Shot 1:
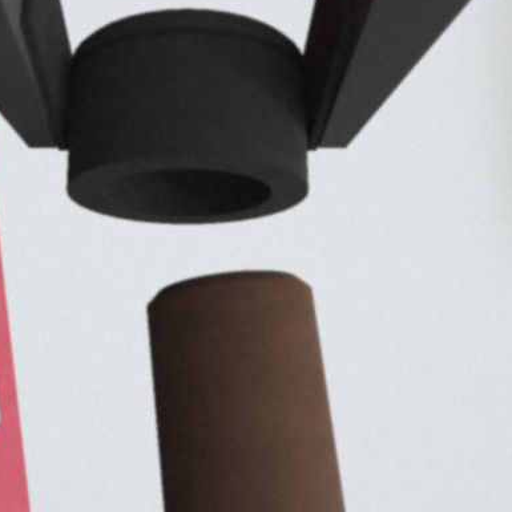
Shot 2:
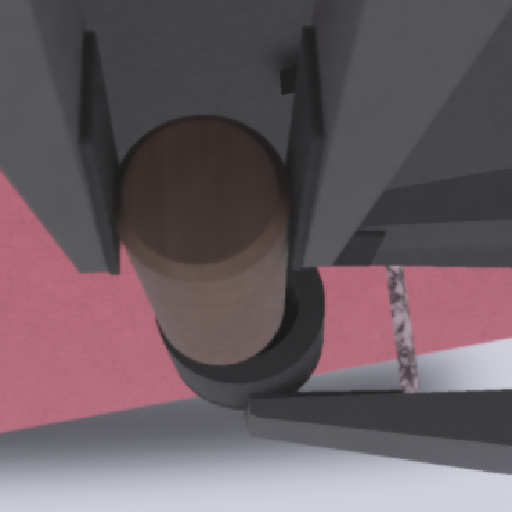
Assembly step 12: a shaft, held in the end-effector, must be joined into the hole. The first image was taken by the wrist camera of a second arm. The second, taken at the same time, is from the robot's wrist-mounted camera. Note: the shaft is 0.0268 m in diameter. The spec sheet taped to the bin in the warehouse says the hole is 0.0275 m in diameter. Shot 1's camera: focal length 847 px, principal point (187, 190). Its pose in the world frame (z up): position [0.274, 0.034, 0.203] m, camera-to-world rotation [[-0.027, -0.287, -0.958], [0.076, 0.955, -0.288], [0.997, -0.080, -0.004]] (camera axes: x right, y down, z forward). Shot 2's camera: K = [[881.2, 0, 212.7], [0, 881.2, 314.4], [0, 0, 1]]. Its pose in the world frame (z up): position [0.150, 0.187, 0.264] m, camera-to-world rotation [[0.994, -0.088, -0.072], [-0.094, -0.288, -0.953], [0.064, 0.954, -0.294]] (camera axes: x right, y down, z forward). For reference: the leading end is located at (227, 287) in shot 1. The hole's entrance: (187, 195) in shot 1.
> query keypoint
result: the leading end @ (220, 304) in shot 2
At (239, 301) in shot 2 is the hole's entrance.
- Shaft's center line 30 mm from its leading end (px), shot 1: (250, 482)
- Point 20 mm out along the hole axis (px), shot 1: (187, 317)
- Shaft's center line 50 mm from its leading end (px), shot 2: (204, 216)
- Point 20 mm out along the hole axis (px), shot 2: (232, 265)
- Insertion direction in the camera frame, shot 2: [0.10, 0.36, 0.93]
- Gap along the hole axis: 14.7 mm
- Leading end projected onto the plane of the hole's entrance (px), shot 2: (226, 328)
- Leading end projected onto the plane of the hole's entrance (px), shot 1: (226, 200)
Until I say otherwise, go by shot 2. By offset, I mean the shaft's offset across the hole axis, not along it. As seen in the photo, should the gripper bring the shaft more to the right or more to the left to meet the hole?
It should bring it more to the right.
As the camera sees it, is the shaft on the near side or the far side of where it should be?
the near side
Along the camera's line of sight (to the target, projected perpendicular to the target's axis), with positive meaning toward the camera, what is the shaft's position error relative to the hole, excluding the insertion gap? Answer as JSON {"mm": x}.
{"mm": 5.9}
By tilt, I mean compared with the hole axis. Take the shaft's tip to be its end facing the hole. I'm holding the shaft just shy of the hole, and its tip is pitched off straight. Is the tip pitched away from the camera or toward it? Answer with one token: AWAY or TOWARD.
AWAY
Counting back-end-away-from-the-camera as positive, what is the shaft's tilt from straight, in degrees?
-6 degrees
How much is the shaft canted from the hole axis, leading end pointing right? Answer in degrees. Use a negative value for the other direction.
-1
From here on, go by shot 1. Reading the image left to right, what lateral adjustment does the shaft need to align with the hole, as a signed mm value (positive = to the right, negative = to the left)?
-6.4 mm
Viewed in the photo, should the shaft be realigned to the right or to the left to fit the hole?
Left
